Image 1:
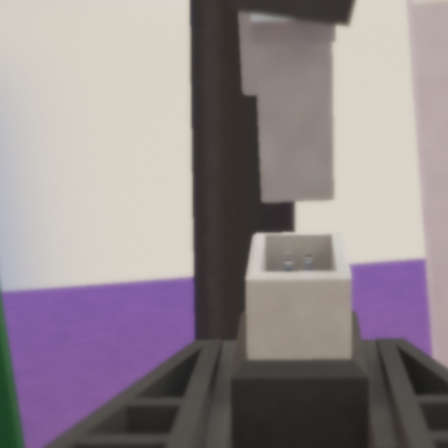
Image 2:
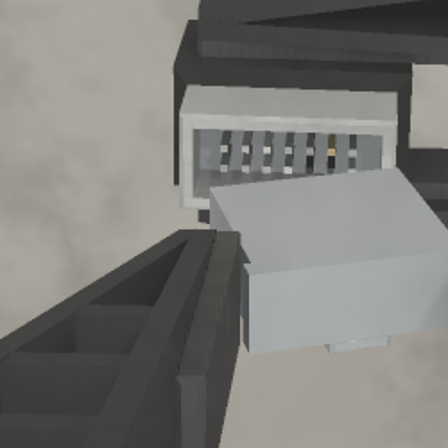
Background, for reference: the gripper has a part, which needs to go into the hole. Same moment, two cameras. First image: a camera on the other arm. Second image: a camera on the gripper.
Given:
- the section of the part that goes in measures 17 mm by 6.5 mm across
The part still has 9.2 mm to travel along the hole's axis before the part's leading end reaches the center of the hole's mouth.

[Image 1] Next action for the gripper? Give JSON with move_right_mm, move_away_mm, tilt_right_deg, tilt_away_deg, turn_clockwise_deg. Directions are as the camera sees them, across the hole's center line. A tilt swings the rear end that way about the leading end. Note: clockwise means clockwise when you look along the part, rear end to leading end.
{"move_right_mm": 0.1, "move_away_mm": 1.9, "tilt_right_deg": 1, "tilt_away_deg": 18, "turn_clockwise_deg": 1}
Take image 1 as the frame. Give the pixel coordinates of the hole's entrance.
(298, 252)
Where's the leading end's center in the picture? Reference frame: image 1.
(296, 161)
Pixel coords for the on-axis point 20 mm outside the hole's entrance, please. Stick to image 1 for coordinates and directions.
(296, 45)
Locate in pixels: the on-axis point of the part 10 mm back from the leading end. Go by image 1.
(293, 62)
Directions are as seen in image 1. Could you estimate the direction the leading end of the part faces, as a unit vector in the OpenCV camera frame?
[0.01, 0.85, 0.52]
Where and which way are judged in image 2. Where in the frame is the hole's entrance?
(287, 166)
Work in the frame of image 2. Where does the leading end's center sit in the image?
(303, 209)
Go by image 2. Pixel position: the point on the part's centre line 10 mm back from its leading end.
(336, 259)
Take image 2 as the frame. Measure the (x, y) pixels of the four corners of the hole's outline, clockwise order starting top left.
(192, 128), (383, 135), (380, 204), (192, 198)
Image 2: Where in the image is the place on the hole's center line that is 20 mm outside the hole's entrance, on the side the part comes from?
(275, 261)
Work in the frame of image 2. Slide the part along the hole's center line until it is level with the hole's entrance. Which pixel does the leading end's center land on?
(307, 168)
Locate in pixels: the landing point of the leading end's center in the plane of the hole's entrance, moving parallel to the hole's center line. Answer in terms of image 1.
(297, 256)
